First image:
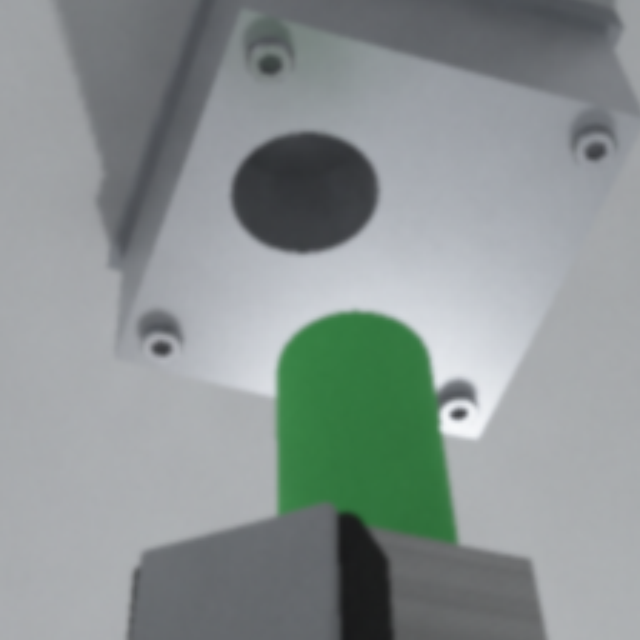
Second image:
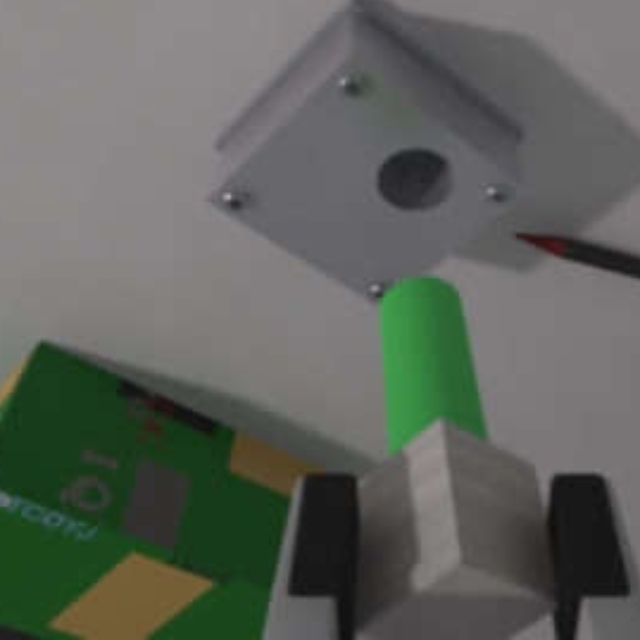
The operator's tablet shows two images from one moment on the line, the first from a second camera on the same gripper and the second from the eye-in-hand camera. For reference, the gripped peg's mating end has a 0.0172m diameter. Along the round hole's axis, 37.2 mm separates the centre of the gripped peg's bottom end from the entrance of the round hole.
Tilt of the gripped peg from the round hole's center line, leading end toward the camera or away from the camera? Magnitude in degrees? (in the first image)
away, 3°

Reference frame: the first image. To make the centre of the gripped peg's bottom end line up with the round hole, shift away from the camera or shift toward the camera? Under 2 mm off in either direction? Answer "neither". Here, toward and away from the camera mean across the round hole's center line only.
neither

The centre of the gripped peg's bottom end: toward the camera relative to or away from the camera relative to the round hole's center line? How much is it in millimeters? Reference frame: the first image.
toward, 1.0 mm

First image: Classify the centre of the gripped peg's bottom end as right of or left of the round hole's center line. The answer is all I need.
right

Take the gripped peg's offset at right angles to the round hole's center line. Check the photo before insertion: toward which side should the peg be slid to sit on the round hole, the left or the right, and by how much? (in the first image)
The left, 3.7 mm
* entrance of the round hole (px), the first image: [305, 194]
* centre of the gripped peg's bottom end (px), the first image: [354, 372]
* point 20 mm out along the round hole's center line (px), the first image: [313, 288]
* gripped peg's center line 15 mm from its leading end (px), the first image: [361, 461]
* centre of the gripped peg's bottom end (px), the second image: [420, 306]
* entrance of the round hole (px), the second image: [415, 180]
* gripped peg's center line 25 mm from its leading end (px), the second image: [434, 413]
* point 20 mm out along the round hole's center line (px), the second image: [418, 235]
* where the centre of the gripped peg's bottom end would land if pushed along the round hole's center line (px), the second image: [414, 192]
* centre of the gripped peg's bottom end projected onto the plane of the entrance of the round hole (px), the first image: [332, 185]
